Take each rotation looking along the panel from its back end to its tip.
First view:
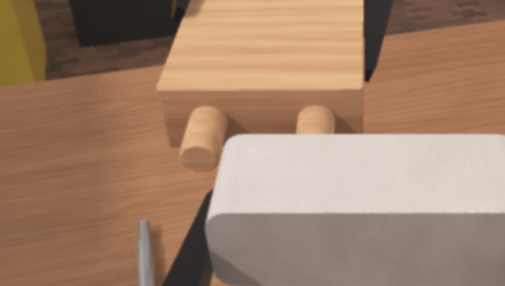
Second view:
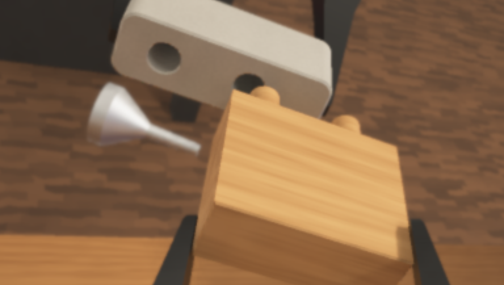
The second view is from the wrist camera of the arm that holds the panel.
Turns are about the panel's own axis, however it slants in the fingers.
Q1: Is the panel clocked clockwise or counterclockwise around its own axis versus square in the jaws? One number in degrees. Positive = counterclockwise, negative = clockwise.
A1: -22
